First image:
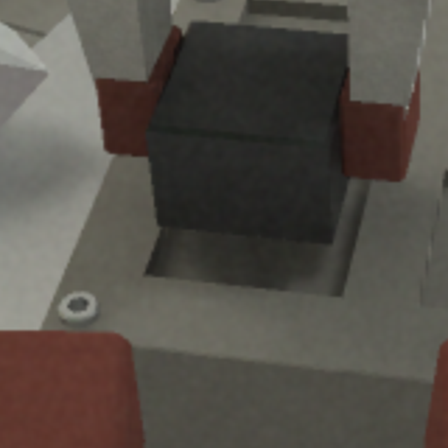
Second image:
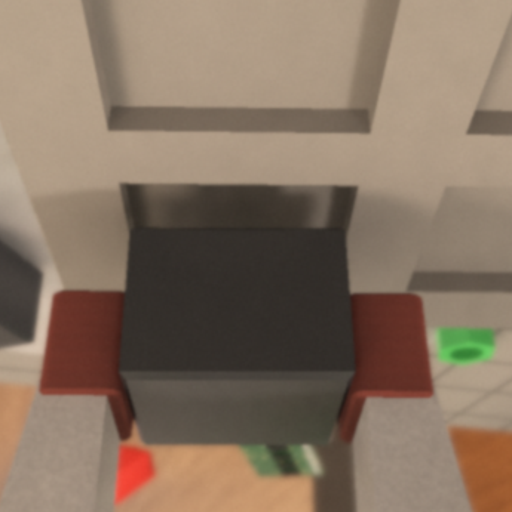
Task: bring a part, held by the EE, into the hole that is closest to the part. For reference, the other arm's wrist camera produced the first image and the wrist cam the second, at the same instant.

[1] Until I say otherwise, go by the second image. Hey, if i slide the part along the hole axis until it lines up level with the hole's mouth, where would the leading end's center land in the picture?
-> [237, 236]
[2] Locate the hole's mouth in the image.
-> [238, 242]
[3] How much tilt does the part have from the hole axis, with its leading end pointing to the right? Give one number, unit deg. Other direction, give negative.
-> -0.4
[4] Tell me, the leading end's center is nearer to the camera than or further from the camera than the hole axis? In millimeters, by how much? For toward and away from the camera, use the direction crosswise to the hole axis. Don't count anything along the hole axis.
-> 2.1 mm nearer
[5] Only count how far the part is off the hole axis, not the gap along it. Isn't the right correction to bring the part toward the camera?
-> No
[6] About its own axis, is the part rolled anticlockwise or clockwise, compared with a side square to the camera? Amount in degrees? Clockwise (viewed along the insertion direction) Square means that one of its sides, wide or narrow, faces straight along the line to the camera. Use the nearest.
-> 0.2 degrees clockwise
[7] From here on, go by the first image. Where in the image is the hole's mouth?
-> [263, 217]
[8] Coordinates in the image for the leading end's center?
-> [263, 180]
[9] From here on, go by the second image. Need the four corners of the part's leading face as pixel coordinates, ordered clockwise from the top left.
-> [136, 227], [338, 228], [321, 313], [152, 312]
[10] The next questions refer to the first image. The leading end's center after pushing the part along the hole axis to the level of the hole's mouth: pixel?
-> [265, 209]
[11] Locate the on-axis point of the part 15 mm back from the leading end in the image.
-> [258, 110]
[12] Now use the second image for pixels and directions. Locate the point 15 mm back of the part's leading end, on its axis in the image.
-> [237, 369]
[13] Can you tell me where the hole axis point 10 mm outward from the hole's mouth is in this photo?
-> [237, 301]
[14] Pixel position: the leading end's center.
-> [237, 274]
